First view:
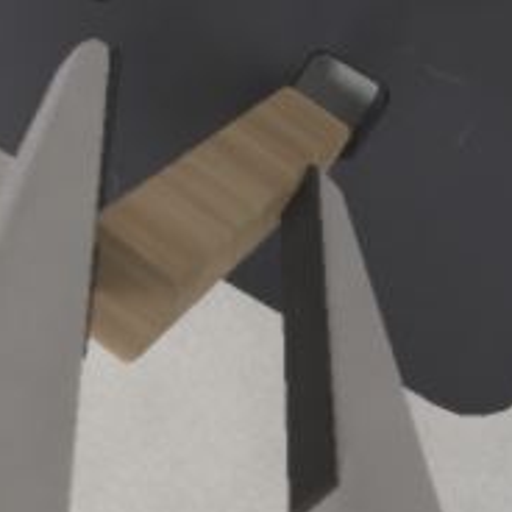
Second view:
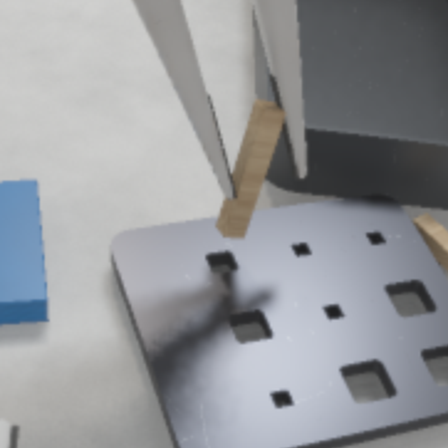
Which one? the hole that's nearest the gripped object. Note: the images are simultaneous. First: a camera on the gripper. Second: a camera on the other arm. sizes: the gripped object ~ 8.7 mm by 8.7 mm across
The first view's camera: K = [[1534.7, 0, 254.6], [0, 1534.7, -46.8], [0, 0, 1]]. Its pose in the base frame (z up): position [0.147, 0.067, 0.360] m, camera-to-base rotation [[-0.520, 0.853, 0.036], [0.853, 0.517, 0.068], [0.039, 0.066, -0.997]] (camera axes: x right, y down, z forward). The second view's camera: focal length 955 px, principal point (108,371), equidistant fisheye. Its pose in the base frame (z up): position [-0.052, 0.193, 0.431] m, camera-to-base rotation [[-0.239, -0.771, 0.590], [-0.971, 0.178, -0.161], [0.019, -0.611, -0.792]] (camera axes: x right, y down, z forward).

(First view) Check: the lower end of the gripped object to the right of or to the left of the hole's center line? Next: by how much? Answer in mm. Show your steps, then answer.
Tip at (299,139), hole at (332,107)
Gap along the axis ≈ 10.2 mm
Pushed straight in, it lands at (292,121)
Its miss has a component of 39.4 px to the left
Scale that way ≈ 9.0 px/mm
Offset = 39.4 / 9.0 = 4.4 mm
Final answer: 4.4 mm left
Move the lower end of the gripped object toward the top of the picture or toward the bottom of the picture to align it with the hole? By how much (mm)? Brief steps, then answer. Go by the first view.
Tip at (299,139), hole at (332,107)
Gap along the axis ≈ 10.2 mm
Pushed straight in, it lands at (292,121)
Its miss has a component of 14.7 px toward the bottom of the picture
Scale that way ≈ 8.94 px/mm
Offset = 14.7 / 8.94 = 1.6 mm
Final answer: 1.6 mm up
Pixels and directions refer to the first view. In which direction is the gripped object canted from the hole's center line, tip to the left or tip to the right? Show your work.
Tip at (299,139)
30 mm back along its center line: (197,221)
If it were straight, that would be at (323,205)
The difference has a component of 124.5 px to the left
At about 11.71 px/mm, that's 124.5 / 11.71 = 10.6 mm
Its rear end leans asin(10.6 / 30) = 21° that way, so its tip points to the right
Final answer: Right
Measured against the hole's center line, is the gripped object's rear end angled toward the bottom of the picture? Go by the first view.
Yes
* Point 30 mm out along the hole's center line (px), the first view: (361,161)
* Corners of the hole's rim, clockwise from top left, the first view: (318,49), (390,92), (346,164), (274,121)
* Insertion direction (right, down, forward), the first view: [-0.04, -0.07, 1.00]
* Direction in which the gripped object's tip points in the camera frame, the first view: [0.32, -0.12, 0.94]
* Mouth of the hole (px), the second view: (222,262)
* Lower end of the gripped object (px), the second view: (229,232)
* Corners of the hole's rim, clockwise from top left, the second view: (205,254), (230,250), (239,269), (213,273)
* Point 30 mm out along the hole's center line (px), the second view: (231,198)
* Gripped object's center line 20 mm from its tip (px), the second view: (246,181)
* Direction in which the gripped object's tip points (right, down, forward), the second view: [-0.22, 0.80, 0.56]
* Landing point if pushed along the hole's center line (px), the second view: (226,253)
